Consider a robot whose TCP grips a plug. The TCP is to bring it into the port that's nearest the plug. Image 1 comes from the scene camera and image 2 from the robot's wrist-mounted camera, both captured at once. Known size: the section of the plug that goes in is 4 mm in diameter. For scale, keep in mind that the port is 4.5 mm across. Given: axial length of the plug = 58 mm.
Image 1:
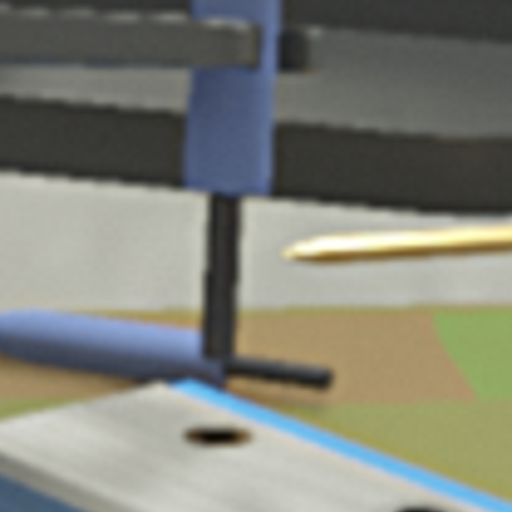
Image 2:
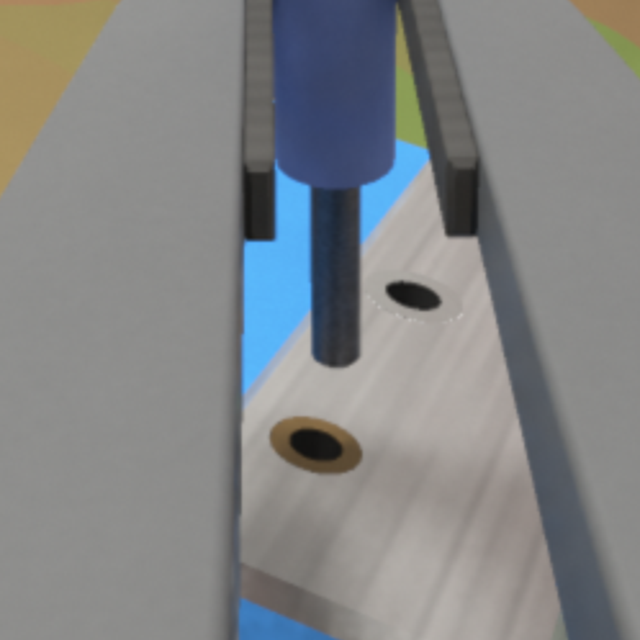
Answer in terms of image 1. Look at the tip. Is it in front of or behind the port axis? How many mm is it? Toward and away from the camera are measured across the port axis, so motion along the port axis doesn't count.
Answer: behind, 0.3 mm

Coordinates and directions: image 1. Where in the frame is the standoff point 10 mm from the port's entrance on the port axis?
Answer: (221, 347)

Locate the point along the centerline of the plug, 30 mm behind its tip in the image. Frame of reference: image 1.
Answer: (231, 79)

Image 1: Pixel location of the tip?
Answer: (217, 361)

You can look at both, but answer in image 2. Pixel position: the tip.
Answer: (336, 358)

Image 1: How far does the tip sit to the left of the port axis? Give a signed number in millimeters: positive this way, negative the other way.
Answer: 0.4

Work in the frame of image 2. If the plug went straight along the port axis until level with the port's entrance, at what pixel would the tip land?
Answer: (315, 448)

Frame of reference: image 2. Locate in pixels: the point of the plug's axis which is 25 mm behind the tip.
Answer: (334, 74)

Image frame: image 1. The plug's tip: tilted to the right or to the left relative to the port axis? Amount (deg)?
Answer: left, 1 degree

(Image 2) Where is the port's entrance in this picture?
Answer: (315, 445)

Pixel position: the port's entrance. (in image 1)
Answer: (218, 436)

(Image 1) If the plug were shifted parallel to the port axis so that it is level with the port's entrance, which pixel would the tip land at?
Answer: (214, 435)

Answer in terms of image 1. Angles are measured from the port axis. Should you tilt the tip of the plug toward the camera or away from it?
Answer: away

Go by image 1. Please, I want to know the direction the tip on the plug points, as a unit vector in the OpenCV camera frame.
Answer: [-0.05, 1.00, 0.02]

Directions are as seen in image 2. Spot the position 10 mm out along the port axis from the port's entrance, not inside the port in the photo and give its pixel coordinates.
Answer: (340, 336)
